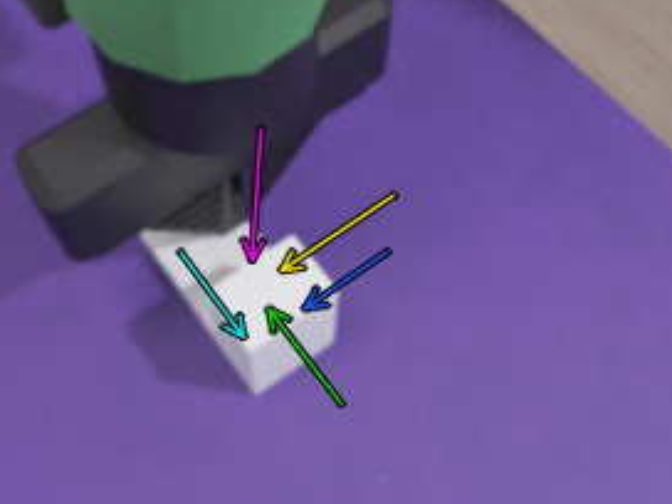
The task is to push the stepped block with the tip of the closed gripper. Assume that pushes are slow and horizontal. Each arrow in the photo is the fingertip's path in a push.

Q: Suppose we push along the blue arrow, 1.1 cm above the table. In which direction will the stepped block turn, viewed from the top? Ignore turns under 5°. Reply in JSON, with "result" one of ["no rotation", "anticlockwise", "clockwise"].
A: {"result": "clockwise"}
